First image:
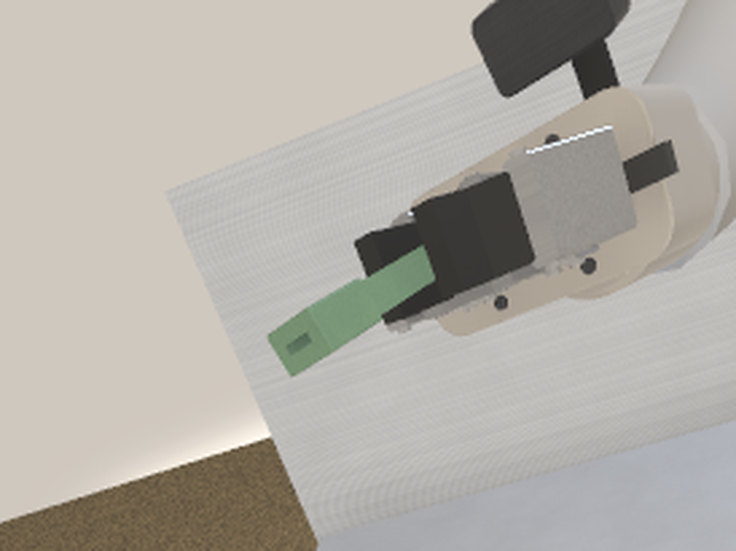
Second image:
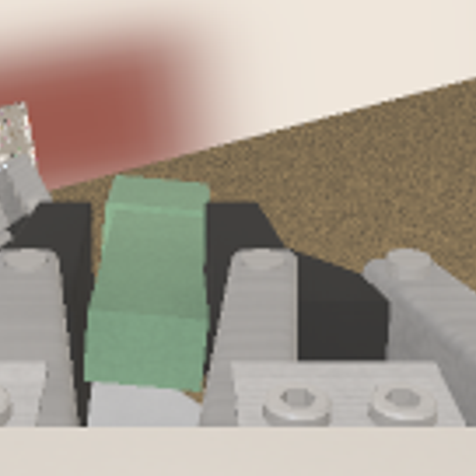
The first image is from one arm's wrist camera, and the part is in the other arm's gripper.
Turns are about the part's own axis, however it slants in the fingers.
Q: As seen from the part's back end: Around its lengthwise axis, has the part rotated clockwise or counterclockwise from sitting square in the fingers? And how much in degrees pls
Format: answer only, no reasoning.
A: Clockwise, 5.3°
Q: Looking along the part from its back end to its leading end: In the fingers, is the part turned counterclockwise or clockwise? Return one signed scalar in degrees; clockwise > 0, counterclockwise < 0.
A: 5.3
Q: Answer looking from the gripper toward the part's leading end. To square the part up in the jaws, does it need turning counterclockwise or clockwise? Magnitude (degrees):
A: Counterclockwise, 5.3°
